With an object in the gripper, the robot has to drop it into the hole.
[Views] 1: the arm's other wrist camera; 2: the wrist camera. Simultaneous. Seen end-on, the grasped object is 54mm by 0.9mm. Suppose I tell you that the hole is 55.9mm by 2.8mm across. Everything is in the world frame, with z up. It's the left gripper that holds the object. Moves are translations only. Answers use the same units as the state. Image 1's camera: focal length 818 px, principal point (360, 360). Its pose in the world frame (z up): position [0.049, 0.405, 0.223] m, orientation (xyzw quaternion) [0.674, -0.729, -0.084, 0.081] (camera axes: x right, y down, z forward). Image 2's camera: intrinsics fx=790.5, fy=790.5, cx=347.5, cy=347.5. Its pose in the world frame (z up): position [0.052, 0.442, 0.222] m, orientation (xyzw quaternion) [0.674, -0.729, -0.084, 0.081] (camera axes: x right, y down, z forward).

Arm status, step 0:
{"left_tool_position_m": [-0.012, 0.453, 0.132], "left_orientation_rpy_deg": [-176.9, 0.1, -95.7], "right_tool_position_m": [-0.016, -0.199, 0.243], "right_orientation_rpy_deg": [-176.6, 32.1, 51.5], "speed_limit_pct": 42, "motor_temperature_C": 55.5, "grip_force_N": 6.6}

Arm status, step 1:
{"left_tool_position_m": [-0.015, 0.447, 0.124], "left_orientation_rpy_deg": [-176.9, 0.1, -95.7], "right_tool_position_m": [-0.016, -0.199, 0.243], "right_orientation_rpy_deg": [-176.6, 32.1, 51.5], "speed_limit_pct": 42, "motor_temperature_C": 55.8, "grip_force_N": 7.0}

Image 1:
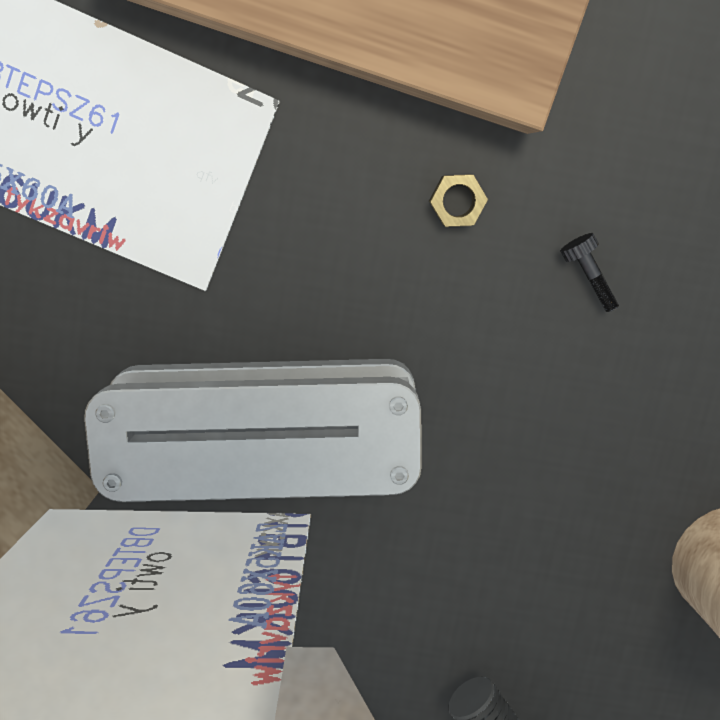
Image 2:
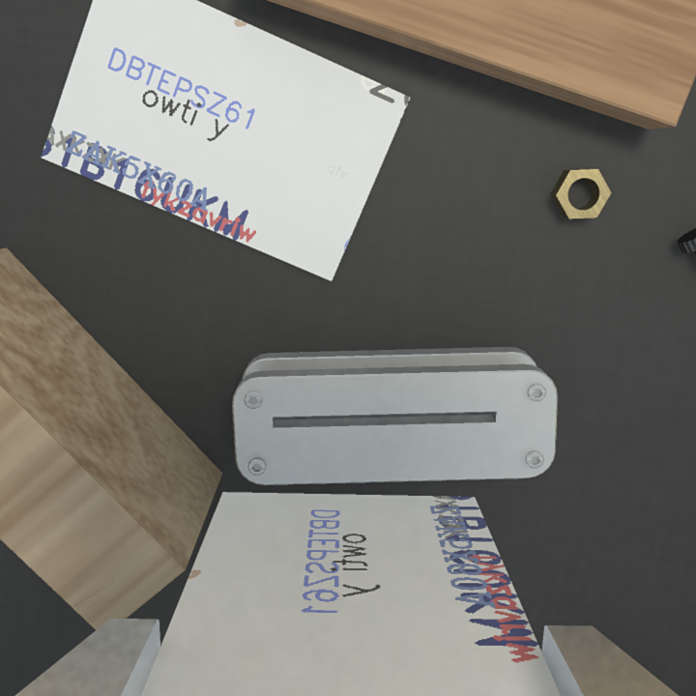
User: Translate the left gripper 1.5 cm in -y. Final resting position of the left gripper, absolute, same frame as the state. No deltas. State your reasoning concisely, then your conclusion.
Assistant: Now at [-0.015, 0.447, 0.124]
Move by [0.000, -0.015, 0.000]
x: -0.015 + 0.000 = -0.015
y: 0.447 - 0.015 = 0.432
z: 0.124 + 0.000 = 0.124
Answer: [-0.015, 0.432, 0.124]
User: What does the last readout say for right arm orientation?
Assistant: [-176.6, 32.1, 51.5]
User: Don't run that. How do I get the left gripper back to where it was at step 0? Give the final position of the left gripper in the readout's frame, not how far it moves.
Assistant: [-0.012, 0.453, 0.132]
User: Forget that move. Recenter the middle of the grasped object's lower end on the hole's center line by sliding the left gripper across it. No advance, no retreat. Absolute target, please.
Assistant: [-0.009, 0.437, 0.124]
